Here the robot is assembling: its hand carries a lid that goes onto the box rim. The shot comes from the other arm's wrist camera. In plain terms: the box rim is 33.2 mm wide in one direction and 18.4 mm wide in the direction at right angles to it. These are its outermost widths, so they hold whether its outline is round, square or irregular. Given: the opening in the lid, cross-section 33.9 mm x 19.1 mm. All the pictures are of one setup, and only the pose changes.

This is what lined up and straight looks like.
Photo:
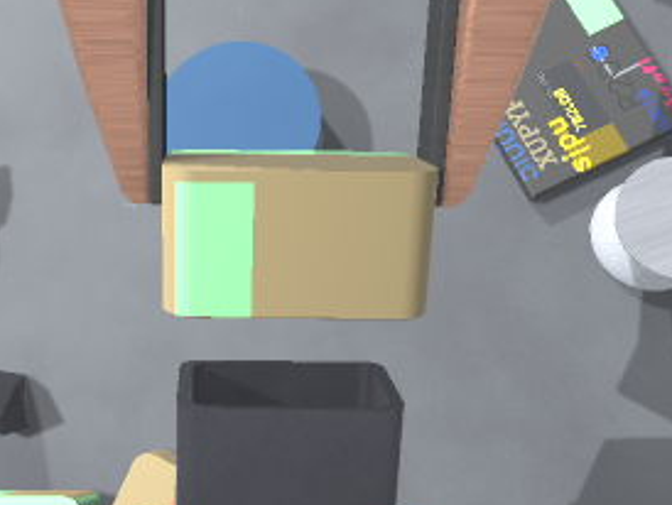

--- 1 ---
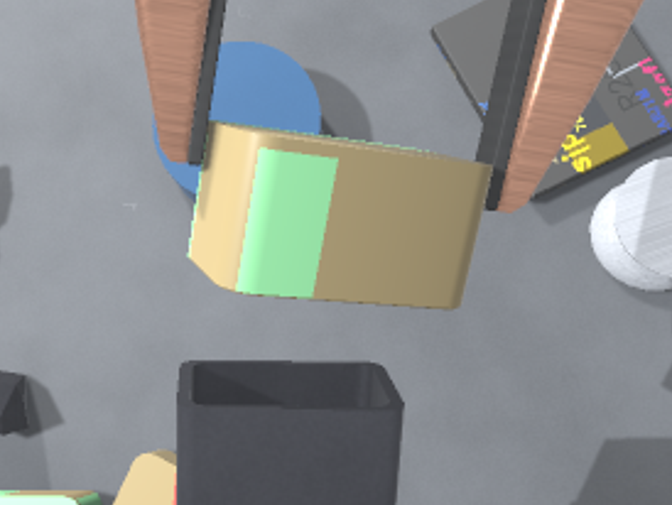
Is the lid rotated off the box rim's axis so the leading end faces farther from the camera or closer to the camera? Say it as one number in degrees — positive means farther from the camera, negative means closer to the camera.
-3

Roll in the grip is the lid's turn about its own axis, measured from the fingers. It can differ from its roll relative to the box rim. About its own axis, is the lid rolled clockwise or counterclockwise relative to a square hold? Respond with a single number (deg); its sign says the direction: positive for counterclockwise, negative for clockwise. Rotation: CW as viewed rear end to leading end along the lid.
16

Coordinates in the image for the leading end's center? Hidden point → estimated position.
(321, 280)

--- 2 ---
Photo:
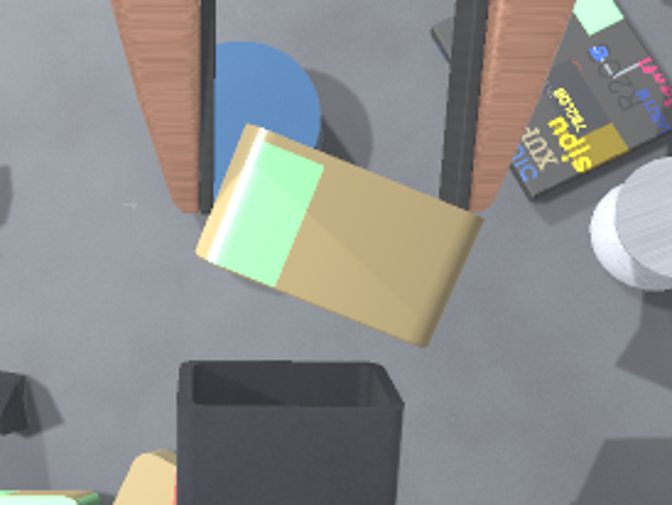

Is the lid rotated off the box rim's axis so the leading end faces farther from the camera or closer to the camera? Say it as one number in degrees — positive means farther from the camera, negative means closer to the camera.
-10

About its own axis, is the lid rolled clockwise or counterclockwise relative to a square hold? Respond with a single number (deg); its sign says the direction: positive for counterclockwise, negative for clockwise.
-5

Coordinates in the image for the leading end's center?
(306, 293)

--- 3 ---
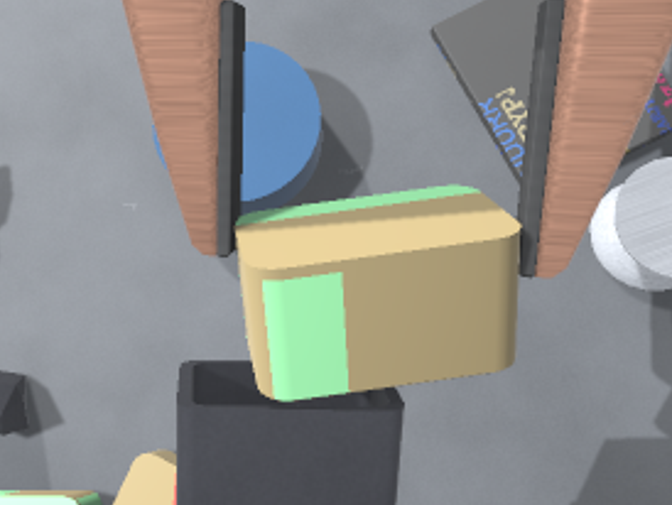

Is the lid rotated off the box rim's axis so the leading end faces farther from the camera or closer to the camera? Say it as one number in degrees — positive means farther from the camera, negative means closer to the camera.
10

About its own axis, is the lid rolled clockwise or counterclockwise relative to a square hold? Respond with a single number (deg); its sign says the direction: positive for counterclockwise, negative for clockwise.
18

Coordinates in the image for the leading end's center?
(374, 348)

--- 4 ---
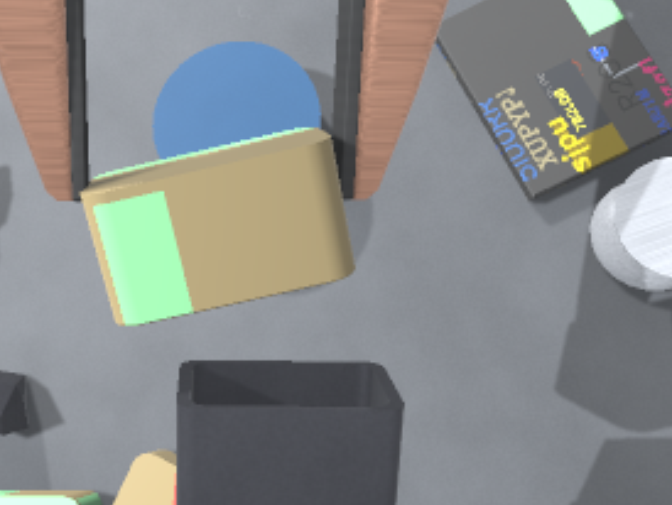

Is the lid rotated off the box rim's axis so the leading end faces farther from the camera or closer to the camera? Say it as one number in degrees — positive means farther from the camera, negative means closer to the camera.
1

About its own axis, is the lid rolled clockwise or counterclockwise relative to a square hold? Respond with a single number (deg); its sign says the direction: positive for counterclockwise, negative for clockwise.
-4

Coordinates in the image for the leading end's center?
(232, 283)

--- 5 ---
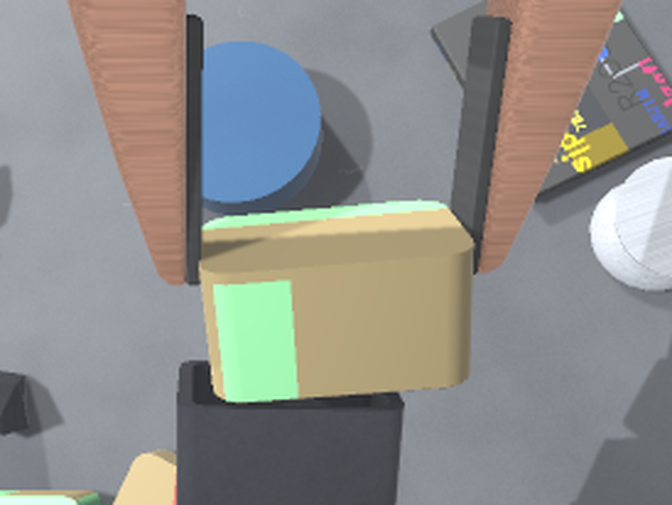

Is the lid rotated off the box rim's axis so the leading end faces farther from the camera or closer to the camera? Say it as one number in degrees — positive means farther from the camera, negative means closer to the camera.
9

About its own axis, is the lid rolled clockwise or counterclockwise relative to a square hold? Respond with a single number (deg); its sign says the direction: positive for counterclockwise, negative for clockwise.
-9

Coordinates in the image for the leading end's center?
(334, 357)

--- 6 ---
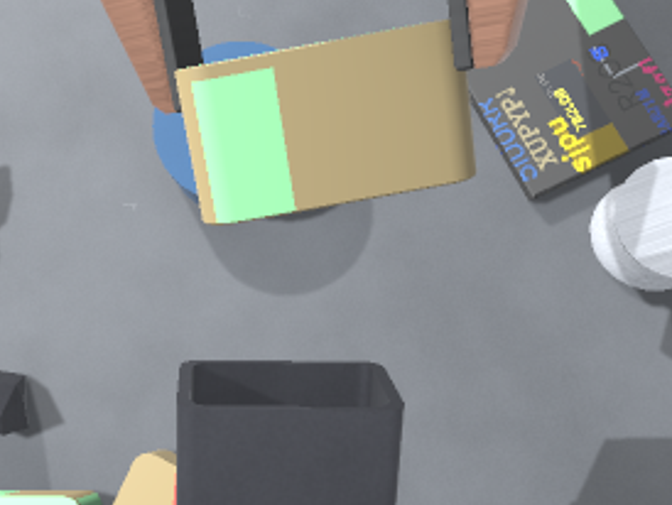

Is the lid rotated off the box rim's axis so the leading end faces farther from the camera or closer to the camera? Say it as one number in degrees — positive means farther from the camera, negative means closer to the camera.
1

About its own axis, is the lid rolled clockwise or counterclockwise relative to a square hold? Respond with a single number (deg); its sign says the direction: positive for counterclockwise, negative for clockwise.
32

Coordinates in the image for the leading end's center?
(330, 190)
